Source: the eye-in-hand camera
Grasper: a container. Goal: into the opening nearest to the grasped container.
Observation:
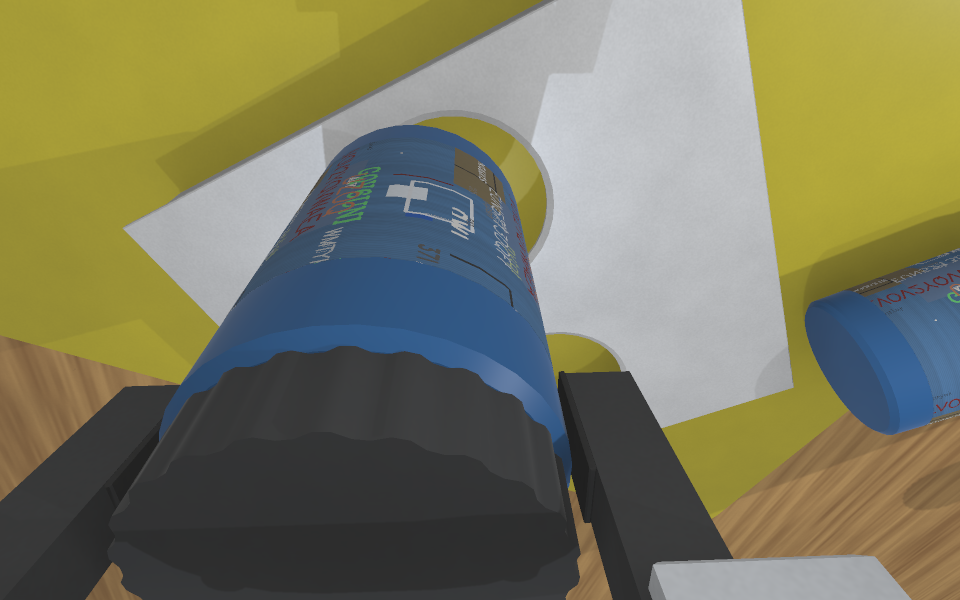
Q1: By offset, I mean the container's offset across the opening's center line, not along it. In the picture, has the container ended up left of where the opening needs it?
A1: Yes
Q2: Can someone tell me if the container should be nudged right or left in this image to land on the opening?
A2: It should be nudged right.
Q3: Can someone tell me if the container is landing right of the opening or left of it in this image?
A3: It's landing left of it.
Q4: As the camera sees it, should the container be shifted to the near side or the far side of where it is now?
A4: the far side
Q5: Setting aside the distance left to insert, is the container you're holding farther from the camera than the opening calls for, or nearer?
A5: Nearer
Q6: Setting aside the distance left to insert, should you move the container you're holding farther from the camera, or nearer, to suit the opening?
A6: Farther
